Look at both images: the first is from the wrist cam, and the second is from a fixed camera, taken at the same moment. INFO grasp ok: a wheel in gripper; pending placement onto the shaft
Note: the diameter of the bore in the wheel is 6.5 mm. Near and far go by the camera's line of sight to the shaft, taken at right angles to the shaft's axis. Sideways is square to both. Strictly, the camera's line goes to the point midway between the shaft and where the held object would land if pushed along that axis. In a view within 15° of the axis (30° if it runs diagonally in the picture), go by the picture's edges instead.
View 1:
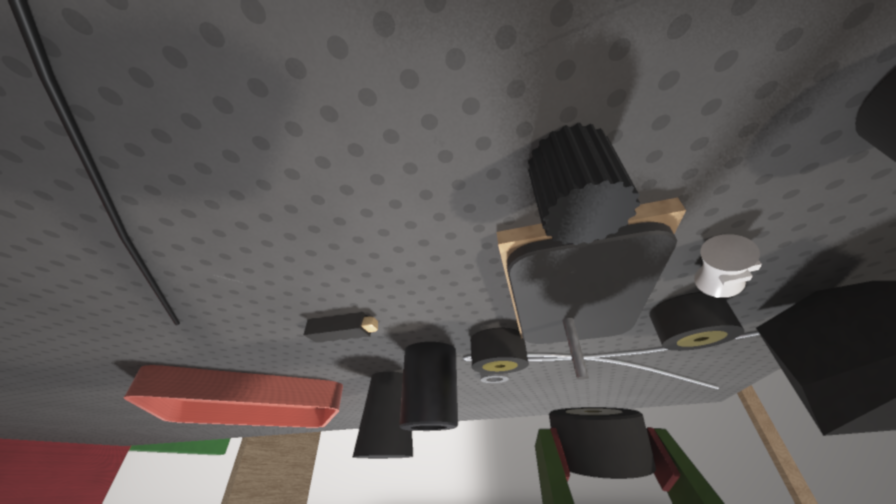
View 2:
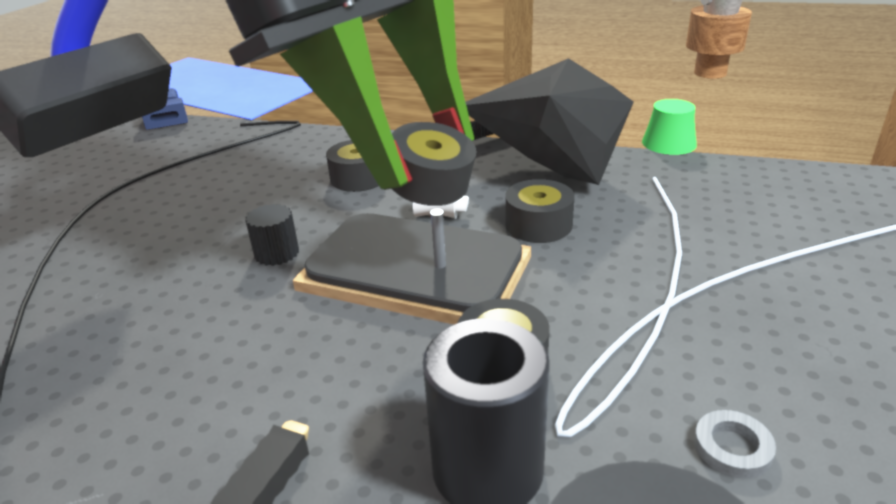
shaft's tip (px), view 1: (582, 378)
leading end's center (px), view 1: (592, 411)
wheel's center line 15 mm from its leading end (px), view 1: (601, 456)
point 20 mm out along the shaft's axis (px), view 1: (597, 432)
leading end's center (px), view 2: (426, 181)
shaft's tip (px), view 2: (436, 212)
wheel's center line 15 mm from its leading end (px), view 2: (432, 149)
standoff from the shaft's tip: 0.013 m
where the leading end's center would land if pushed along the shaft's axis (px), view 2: (428, 210)
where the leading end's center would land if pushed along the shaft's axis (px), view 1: (583, 375)
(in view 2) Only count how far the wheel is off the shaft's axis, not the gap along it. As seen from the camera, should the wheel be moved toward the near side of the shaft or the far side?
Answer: near
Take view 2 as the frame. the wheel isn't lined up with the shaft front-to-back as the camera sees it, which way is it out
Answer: back, away from the camera
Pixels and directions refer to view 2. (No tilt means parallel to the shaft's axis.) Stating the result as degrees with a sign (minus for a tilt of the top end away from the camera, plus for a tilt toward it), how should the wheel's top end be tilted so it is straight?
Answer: -8.5°
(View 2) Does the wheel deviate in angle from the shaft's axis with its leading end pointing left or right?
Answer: left
